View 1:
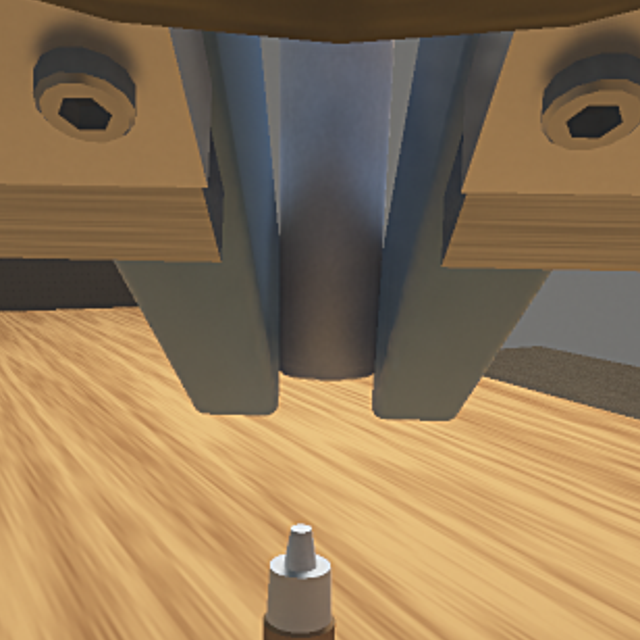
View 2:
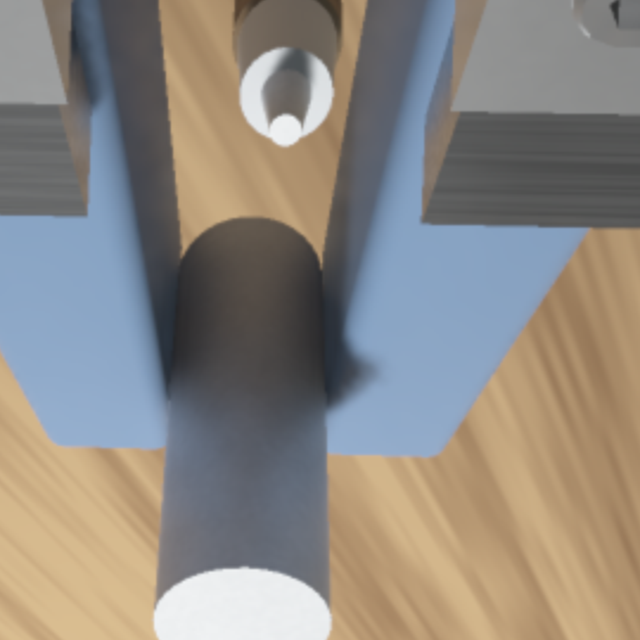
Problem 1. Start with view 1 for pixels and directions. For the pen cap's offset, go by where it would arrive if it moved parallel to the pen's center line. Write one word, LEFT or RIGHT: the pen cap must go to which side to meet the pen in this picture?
LEFT
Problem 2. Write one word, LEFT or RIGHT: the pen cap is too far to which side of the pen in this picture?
RIGHT
